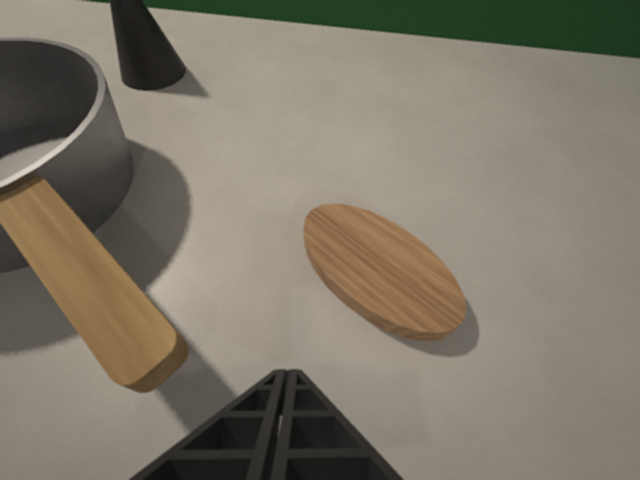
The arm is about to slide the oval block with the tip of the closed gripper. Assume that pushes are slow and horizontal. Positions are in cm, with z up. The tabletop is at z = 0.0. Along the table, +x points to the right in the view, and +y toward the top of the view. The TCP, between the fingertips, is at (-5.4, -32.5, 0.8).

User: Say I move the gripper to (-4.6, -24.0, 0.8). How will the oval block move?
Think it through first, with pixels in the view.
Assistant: The push goes from (287, 375) to (309, 218).
In the view, it goes mostly up.
The center of mass is at (377, 266).
The push's line passes left of the center of mass.
Pushing up, left of the center of mass, turns it clockwise.
Answer: It slides, and turns clockwise by about 15° (seen from above).
